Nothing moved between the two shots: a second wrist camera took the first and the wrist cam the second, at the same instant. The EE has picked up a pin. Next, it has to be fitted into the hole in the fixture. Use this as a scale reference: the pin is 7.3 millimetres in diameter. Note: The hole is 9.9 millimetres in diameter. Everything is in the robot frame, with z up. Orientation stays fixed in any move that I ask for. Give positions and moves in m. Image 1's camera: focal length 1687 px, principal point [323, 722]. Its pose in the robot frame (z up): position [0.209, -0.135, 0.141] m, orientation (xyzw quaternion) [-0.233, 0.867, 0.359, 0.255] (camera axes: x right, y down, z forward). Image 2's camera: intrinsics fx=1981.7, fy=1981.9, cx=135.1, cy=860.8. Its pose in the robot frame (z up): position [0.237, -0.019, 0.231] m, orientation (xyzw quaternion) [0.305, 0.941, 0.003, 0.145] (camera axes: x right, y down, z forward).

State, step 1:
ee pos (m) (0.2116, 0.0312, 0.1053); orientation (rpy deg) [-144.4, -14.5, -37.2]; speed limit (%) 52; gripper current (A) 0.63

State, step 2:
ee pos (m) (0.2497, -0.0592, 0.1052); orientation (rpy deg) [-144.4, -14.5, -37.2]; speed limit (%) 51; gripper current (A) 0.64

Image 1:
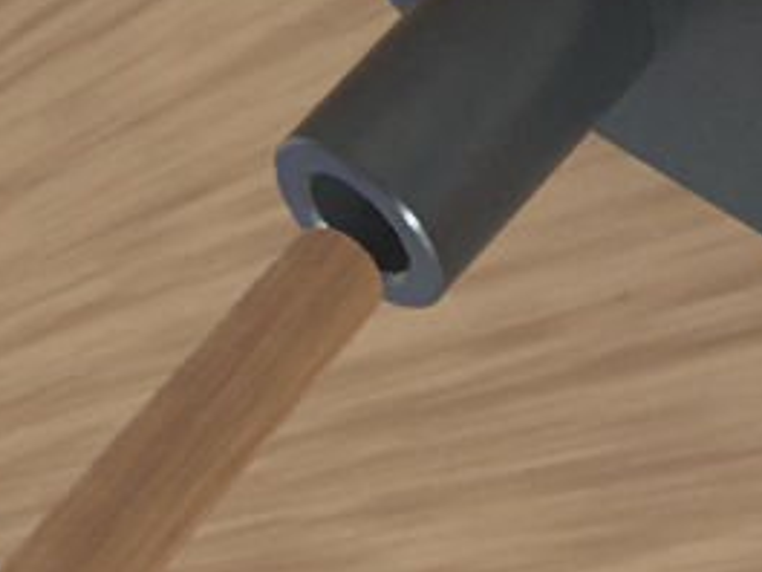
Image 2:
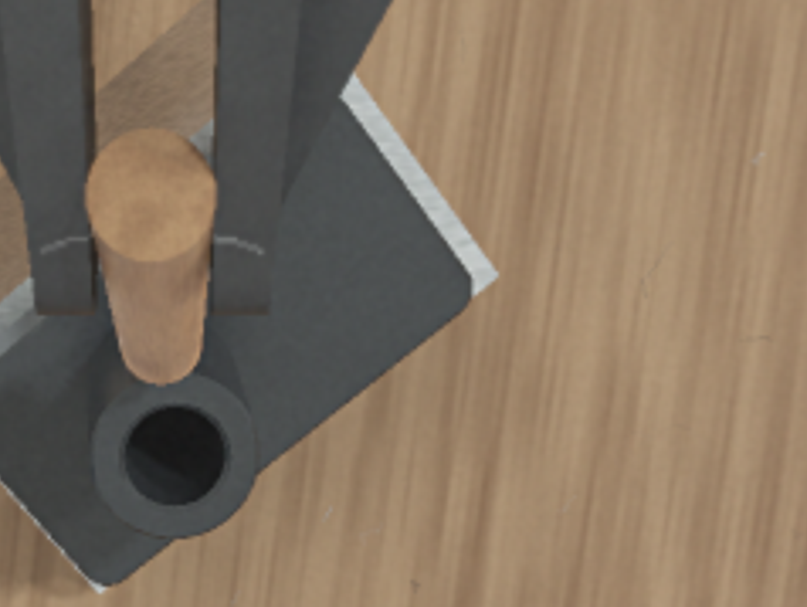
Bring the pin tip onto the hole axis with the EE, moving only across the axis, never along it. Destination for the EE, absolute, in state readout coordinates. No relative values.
(0.2568, -0.0490, 0.0997)

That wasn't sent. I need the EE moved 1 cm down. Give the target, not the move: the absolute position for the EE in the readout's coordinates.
(0.2497, -0.0592, 0.0952)

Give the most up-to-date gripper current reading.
0.64 A
